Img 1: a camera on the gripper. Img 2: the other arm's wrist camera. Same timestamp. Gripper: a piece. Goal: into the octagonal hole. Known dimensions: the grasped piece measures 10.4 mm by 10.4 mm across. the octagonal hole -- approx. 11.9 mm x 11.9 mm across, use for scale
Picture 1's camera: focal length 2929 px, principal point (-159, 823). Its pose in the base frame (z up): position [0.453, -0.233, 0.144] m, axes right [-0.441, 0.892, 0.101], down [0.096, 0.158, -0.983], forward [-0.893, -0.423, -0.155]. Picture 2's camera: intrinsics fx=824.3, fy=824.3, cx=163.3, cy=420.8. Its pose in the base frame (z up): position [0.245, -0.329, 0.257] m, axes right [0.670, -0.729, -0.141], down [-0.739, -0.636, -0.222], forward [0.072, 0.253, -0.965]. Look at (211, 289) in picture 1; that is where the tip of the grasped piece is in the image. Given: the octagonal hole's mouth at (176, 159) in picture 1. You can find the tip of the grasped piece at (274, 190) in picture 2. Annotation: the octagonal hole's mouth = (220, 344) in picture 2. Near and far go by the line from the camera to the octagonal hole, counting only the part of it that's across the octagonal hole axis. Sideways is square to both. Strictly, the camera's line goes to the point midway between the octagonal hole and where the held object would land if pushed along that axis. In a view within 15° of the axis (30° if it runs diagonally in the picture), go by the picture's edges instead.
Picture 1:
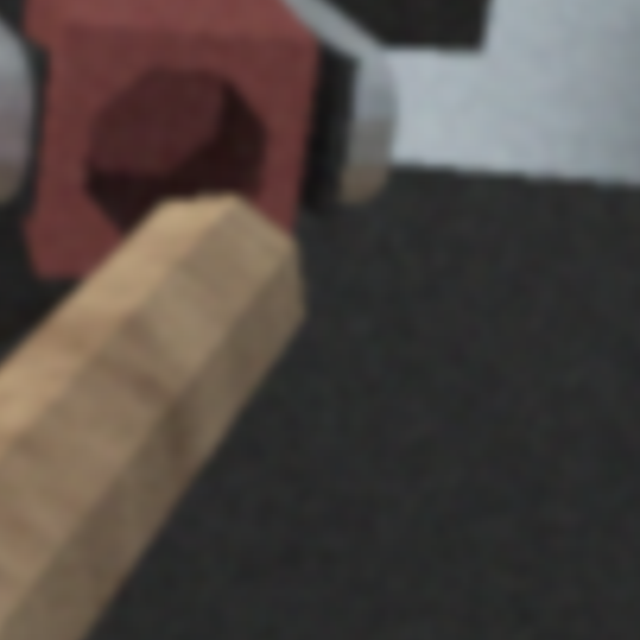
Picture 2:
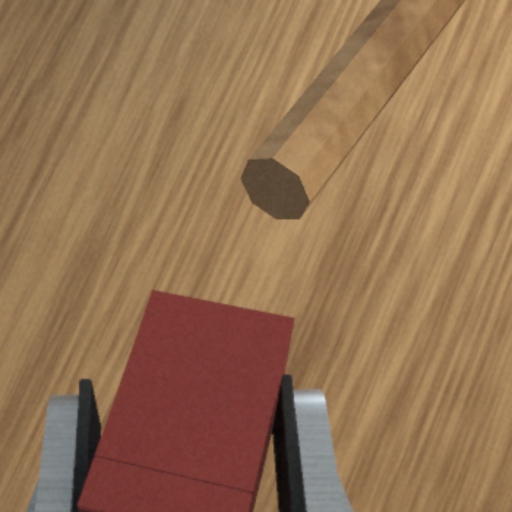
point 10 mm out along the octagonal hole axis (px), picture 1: (194, 196)
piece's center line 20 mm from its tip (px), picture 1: (139, 375)
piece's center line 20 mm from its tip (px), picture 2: (342, 104)
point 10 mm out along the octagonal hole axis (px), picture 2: (238, 282)
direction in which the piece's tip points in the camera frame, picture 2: [-0.55, 0.74, -0.37]
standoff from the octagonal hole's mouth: 27.9 mm
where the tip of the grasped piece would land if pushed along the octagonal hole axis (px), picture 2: (229, 351)
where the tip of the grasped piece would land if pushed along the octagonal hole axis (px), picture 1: (157, 174)
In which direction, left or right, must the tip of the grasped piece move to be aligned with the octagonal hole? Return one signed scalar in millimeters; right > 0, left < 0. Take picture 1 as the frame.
1.5
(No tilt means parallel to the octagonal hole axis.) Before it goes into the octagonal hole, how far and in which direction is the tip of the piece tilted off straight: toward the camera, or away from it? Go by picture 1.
10.7° away from the camera
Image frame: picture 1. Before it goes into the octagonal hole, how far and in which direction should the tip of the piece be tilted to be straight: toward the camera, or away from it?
10.7° toward the camera
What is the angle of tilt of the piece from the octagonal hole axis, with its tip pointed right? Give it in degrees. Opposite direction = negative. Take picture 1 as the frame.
15.1
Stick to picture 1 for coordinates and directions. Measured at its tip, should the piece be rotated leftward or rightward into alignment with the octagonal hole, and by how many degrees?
Leftward, 15.1°
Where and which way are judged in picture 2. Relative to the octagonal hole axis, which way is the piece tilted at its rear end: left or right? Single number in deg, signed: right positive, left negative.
18.3
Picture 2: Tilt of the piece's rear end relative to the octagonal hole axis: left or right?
right
